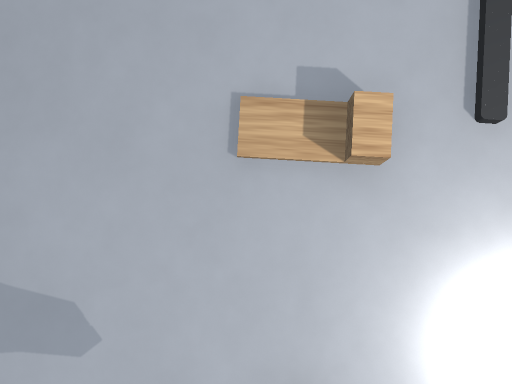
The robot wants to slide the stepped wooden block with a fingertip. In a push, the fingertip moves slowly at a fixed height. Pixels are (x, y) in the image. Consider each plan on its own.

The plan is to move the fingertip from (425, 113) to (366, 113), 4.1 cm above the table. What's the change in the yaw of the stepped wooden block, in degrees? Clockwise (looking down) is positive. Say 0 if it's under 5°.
-17

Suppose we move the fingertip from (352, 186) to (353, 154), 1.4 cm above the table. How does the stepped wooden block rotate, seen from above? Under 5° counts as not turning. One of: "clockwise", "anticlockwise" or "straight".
anticlockwise

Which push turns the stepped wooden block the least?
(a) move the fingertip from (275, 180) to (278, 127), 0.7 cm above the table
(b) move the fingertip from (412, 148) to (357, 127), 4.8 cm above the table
(b)
